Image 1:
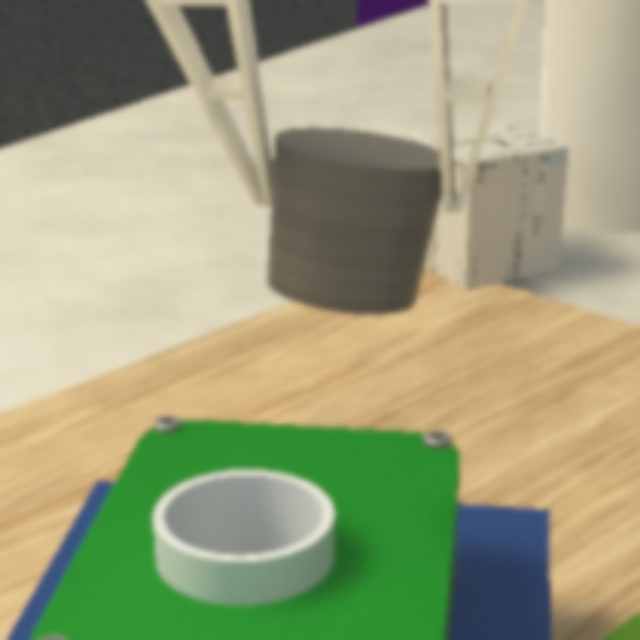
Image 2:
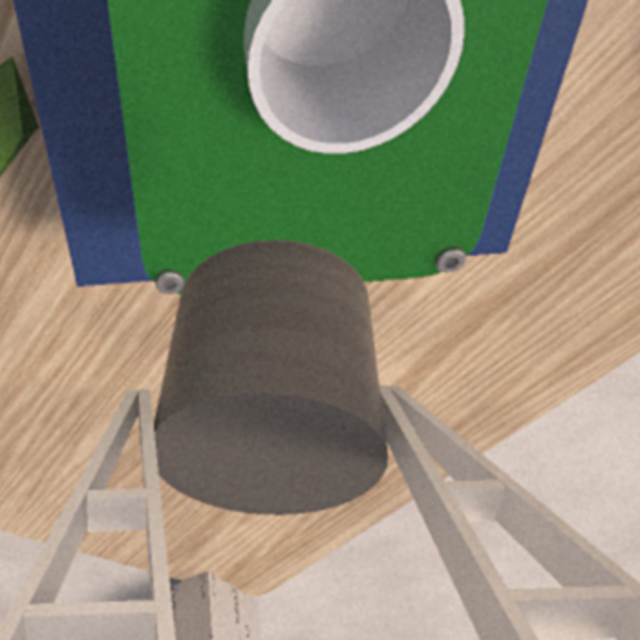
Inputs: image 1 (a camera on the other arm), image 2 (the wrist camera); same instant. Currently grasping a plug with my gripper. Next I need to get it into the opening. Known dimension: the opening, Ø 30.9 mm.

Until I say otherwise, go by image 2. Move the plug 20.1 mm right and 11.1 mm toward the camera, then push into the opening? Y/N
No. Swing the plug's rear end 8.5° right and 3.2° toward the camera, pivoting on its leading end. Then make that move, and push it straight in.
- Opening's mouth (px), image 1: (243, 513)
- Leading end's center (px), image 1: (341, 290)
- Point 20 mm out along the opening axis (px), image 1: (240, 419)
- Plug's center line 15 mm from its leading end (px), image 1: (353, 211)
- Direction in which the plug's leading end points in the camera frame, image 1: [-0.12, 0.91, 0.40]
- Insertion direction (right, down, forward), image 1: [0.02, 0.89, 0.46]
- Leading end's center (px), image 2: (272, 308)
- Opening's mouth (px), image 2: (354, 59)
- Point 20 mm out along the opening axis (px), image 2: (375, 128)
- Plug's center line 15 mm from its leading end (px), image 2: (268, 390)
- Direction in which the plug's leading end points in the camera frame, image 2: [0.11, -0.85, 0.51]
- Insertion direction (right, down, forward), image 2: [-0.01, -0.80, 0.60]
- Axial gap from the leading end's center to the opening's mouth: 40.4 mm
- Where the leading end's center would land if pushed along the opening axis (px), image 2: (250, 152)
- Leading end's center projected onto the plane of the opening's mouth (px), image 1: (340, 480)
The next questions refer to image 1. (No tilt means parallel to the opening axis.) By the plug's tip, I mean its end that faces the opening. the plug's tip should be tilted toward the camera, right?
no
